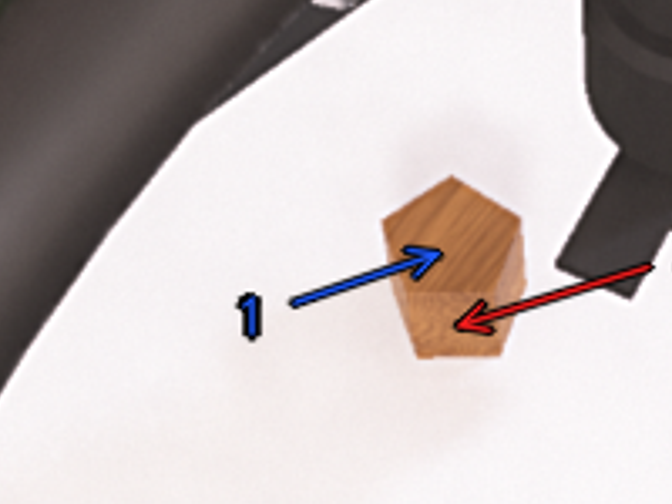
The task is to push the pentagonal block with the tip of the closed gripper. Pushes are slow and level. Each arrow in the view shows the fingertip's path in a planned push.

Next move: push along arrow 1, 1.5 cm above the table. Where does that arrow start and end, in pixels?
From [294, 303] to [437, 254]

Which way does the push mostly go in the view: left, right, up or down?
right

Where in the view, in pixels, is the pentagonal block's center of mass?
[455, 273]

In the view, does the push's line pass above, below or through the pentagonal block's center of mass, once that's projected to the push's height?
Above it

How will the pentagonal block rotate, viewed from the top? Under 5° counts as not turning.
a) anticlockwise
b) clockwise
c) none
b
